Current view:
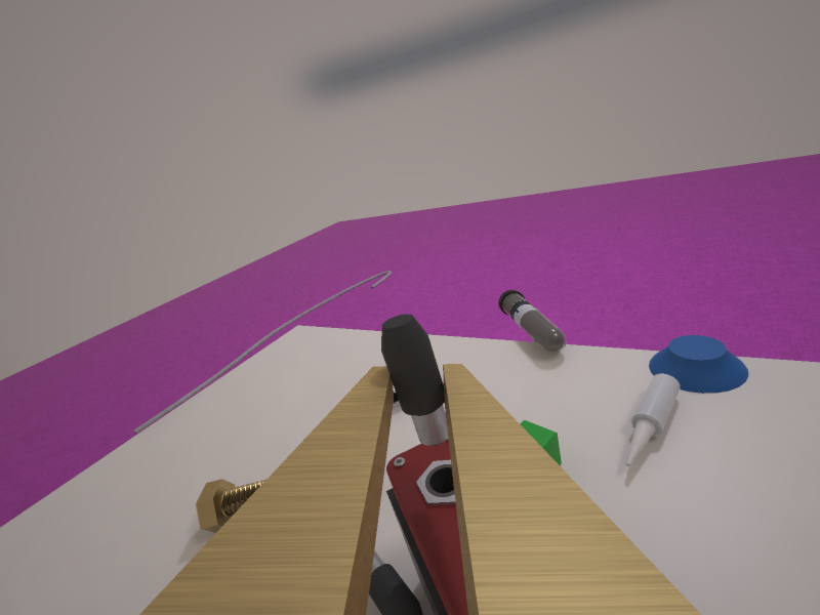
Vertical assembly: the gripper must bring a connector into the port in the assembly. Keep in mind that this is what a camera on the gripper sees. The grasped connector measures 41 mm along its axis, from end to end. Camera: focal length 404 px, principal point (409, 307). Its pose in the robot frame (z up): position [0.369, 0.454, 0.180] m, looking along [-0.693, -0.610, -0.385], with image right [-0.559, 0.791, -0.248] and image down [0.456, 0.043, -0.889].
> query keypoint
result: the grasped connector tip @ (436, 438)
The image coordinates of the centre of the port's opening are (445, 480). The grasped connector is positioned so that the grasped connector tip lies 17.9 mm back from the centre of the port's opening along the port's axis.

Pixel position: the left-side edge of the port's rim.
(429, 484)

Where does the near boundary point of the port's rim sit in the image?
(448, 492)

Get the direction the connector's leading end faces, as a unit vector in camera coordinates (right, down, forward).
[0.29, 0.91, 0.31]

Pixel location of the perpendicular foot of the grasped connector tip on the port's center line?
(433, 439)

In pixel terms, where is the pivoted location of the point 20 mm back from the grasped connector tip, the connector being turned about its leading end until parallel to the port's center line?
(421, 386)

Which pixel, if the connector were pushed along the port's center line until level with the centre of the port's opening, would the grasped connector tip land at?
(448, 479)

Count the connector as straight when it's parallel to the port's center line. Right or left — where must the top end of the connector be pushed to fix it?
It must be pushed to the right.

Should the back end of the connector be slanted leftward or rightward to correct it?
It should be slanted rightward.

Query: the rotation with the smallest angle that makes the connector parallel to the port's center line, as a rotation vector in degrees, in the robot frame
[-4, 2, 0]

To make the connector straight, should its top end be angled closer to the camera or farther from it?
It should be angled closer to the camera.

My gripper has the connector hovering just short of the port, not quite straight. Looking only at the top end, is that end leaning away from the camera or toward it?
Away from the camera.

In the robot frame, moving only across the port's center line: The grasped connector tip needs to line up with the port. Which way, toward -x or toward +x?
+x

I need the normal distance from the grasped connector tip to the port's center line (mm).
1.0
